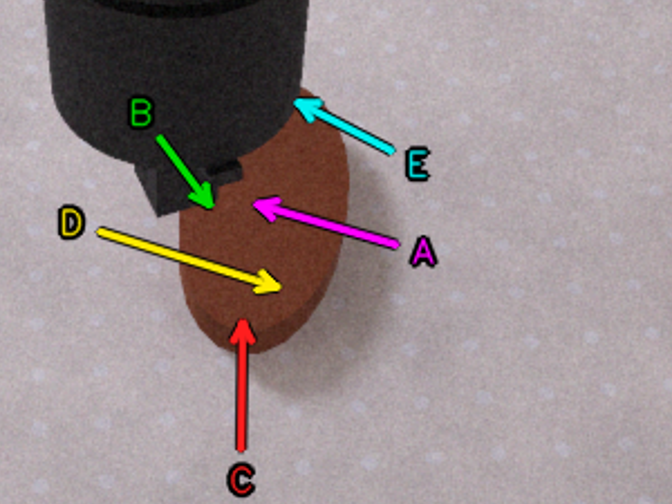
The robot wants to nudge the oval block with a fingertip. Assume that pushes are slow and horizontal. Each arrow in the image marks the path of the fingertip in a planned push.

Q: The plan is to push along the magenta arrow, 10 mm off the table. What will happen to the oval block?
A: It slides along with almost no turn.
